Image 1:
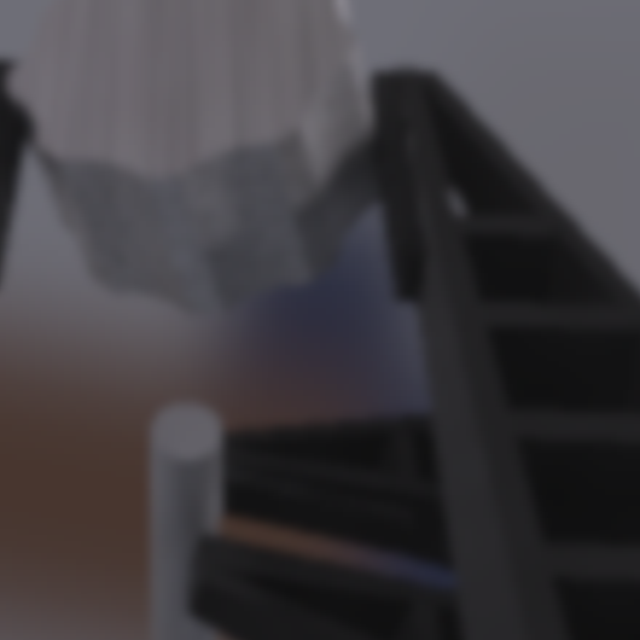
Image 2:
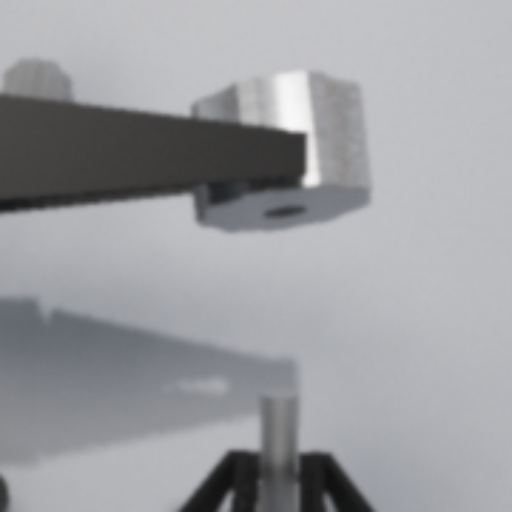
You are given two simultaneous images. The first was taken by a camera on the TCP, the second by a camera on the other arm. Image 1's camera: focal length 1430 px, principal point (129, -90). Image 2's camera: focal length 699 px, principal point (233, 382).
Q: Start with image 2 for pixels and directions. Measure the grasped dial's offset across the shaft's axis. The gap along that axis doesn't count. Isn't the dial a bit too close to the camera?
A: Yes
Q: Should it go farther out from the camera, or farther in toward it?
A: Farther out from the camera, 2.7 mm.
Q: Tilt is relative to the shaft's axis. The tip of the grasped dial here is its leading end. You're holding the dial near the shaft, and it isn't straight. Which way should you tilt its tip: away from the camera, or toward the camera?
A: away
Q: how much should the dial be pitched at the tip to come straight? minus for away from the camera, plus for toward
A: -13°
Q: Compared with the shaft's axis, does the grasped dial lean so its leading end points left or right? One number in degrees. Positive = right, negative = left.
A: 8
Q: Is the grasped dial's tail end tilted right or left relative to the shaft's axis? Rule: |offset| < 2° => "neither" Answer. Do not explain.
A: left
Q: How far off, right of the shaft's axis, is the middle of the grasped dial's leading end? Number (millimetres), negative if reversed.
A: 0.0
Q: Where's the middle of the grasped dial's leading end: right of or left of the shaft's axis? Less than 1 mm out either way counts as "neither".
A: neither
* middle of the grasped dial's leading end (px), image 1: (220, 182)
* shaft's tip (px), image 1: (187, 430)
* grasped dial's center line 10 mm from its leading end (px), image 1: (197, 105)
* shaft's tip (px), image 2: (280, 393)
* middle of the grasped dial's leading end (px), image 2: (284, 212)
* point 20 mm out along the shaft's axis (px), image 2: (282, 284)
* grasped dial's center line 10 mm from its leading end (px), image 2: (277, 153)
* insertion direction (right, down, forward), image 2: [0.00, 0.97, 0.24]
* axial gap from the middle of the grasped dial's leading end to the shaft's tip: 32.6 mm
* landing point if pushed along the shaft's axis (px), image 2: (280, 396)
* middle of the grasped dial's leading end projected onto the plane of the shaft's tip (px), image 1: (213, 431)
